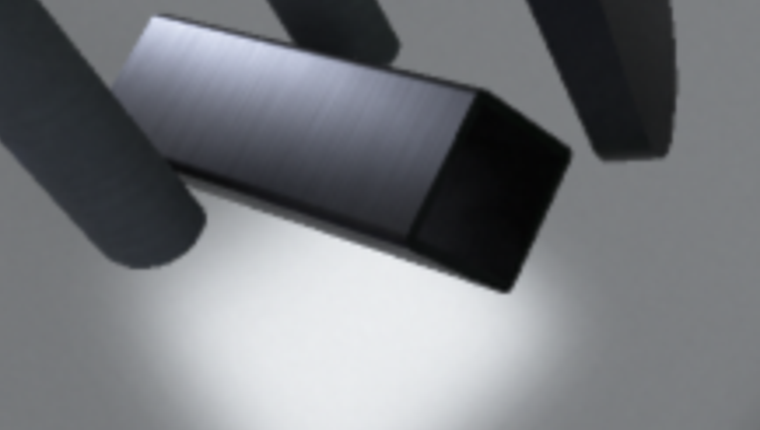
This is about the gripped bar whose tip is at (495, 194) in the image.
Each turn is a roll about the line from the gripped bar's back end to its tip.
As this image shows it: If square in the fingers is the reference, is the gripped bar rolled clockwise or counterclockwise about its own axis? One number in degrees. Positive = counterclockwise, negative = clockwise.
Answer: 23

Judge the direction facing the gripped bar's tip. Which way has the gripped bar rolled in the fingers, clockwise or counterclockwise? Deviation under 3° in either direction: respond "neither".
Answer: Counterclockwise

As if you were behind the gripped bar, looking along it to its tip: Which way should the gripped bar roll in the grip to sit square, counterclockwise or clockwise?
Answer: Counterclockwise

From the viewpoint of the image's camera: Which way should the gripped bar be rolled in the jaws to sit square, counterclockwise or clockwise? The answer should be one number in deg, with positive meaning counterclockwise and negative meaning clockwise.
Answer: -23
